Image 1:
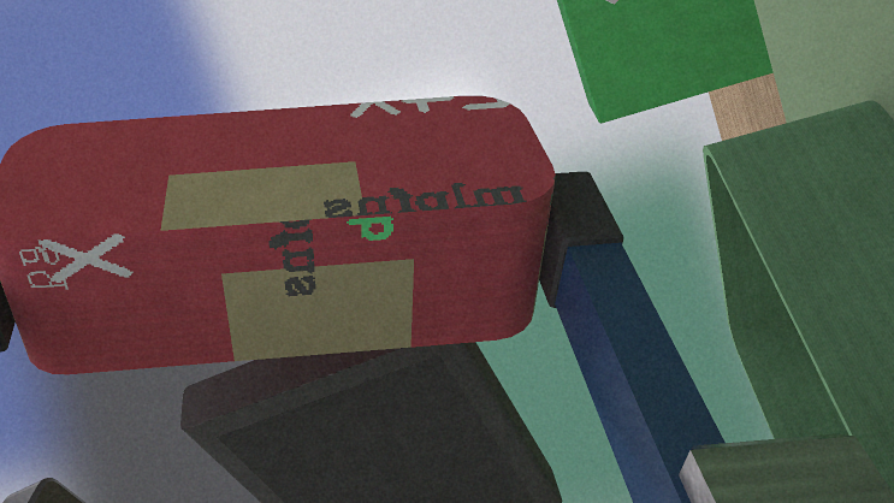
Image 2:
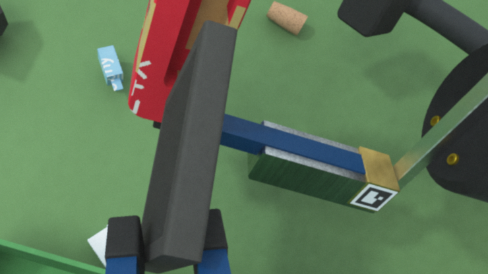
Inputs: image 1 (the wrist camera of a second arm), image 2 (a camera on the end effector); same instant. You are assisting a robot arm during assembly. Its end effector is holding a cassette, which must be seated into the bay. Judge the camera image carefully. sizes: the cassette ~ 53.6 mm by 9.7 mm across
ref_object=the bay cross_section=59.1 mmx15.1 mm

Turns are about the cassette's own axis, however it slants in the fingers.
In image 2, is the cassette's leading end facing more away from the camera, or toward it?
Away
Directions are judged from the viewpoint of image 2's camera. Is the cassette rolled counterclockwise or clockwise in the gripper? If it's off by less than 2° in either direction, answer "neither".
Clockwise
